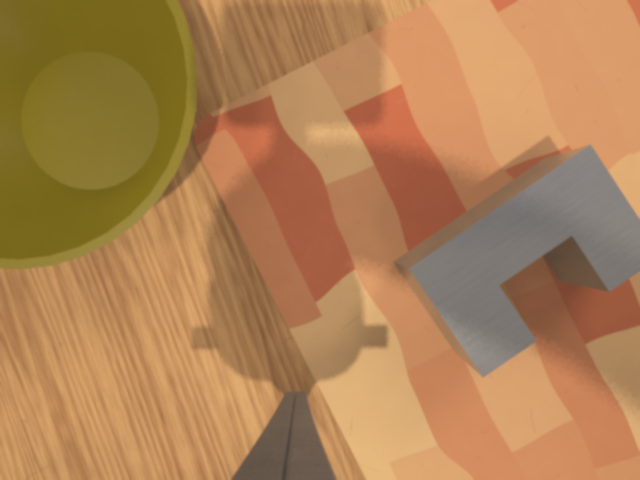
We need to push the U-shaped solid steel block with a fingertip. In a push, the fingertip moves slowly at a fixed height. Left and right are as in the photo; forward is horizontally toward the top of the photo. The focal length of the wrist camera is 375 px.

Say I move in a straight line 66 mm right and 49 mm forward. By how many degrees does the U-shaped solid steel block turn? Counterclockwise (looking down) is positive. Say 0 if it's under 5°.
0
